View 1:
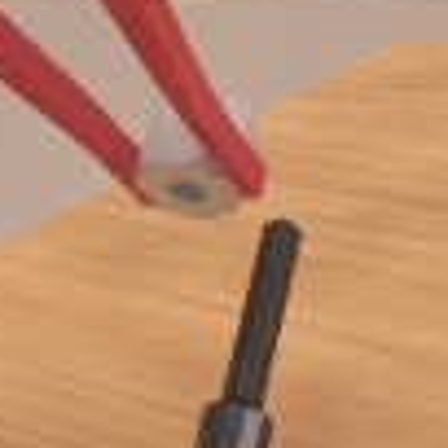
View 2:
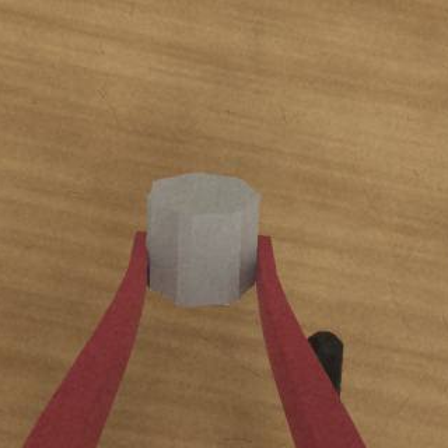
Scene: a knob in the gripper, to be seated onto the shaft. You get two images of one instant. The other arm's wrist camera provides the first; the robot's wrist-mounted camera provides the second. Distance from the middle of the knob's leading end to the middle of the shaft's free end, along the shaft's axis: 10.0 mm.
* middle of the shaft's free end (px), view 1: (284, 224)
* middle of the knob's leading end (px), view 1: (186, 191)
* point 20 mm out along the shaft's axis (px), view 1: (306, 132)
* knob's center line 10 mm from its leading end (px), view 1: (198, 149)
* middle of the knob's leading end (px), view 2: (200, 279)
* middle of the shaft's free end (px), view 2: (325, 336)
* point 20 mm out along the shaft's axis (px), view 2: (331, 243)
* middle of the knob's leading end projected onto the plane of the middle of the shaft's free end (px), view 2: (199, 325)
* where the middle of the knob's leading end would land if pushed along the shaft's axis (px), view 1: (173, 236)

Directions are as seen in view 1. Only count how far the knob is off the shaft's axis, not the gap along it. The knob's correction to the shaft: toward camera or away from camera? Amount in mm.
Toward camera, 16.4 mm.

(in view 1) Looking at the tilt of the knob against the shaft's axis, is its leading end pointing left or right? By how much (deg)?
0 degrees

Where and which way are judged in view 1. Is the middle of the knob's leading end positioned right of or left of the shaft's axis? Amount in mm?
19.4 mm left

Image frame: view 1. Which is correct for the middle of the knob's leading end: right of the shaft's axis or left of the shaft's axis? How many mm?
19.4 mm left
